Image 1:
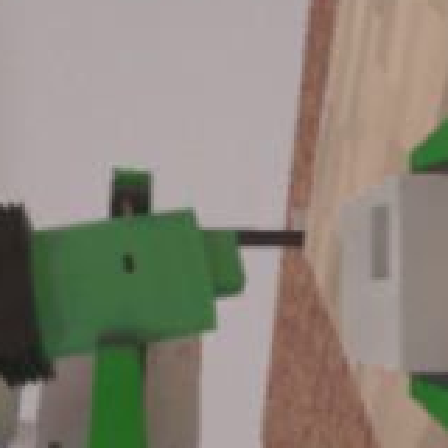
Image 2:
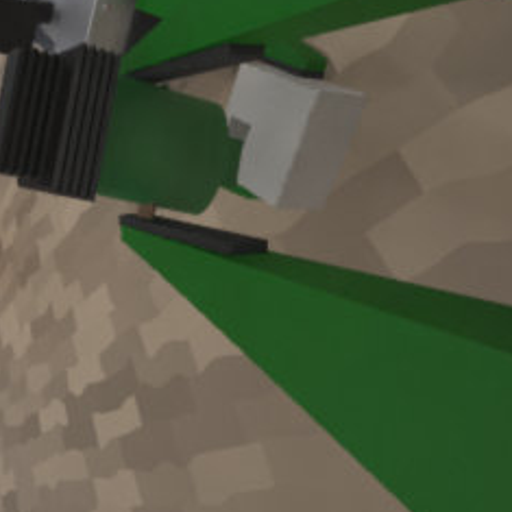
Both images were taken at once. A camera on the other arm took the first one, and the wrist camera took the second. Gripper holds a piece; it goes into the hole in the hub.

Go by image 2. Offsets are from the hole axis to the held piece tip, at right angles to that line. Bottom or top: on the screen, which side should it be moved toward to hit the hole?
top
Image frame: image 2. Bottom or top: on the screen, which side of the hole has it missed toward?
bottom
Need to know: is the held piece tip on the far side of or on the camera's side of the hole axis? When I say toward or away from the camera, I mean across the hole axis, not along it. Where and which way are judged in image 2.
camera's side
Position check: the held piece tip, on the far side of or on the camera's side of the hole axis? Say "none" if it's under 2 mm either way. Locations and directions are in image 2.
camera's side
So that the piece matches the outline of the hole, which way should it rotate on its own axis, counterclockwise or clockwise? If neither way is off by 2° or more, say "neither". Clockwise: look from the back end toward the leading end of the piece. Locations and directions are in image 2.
clockwise
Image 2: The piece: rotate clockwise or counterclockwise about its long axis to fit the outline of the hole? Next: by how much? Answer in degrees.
clockwise, 23°
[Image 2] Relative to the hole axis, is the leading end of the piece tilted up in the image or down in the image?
down
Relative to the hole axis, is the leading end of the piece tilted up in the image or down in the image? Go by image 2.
down
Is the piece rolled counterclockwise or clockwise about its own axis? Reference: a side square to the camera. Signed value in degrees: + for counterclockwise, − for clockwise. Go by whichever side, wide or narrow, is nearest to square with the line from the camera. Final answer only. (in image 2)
9
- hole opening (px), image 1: (379, 242)
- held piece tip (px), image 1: (238, 261)
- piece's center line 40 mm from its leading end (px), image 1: (40, 293)
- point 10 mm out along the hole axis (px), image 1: (324, 241)
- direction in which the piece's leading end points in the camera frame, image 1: [0.97, -0.16, 0.19]
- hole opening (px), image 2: (234, 141)
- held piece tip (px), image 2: (228, 164)
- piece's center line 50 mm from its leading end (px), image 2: (43, 118)
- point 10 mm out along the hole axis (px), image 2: (205, 138)
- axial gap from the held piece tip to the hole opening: 21 mm
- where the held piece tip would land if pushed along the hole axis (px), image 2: (299, 168)
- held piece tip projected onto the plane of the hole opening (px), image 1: (336, 261)
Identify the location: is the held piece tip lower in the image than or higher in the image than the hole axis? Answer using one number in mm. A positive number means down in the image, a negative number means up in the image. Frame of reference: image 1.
4
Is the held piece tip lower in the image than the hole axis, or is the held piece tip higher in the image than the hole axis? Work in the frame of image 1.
lower
